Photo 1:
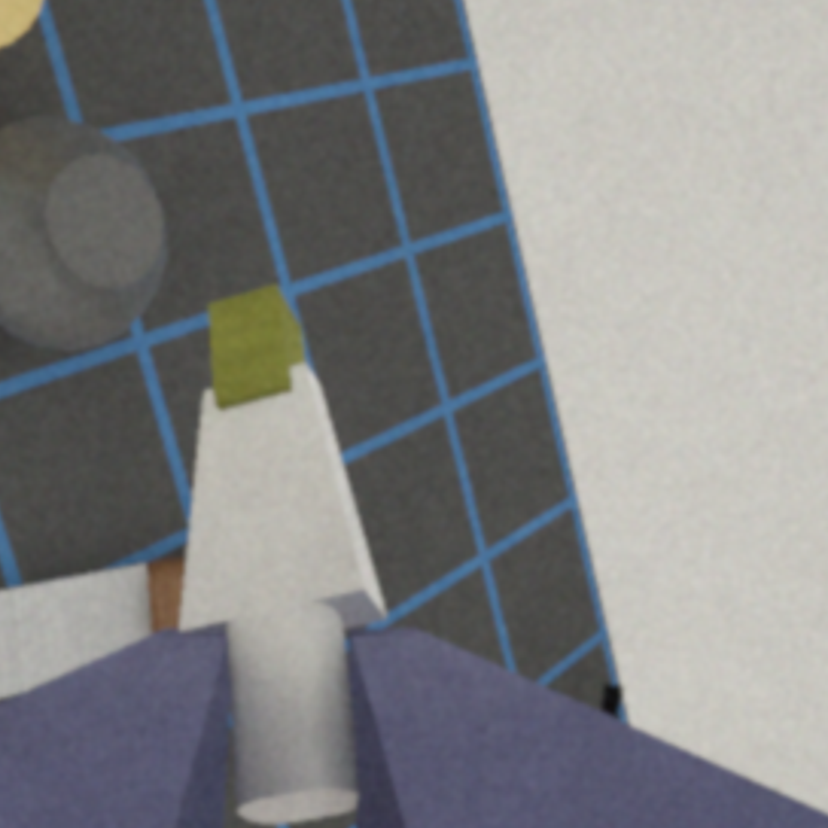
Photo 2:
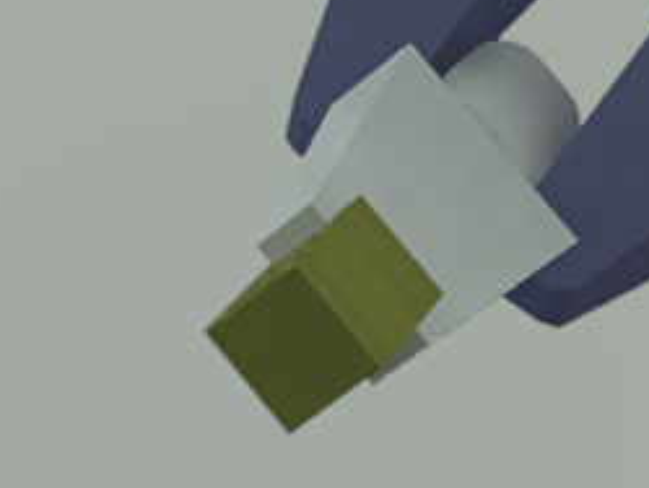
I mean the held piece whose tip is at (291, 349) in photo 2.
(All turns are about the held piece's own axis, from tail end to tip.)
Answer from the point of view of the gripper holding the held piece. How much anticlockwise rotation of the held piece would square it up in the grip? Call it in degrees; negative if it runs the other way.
-19
